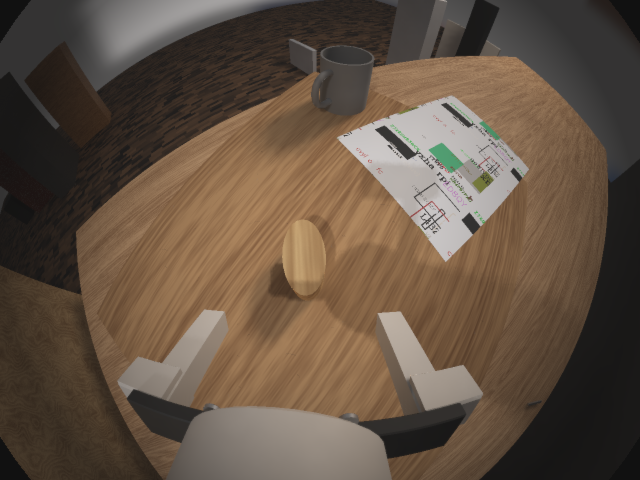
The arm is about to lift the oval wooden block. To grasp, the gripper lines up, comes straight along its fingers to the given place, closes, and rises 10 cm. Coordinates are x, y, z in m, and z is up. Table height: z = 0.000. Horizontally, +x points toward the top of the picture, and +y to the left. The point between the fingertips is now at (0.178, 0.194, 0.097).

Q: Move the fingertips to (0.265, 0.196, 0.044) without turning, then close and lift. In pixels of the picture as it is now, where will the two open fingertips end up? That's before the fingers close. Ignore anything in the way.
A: (257, 221) and (352, 220)

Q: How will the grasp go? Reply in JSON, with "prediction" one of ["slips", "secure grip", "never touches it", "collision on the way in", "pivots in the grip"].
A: {"prediction": "never touches it"}
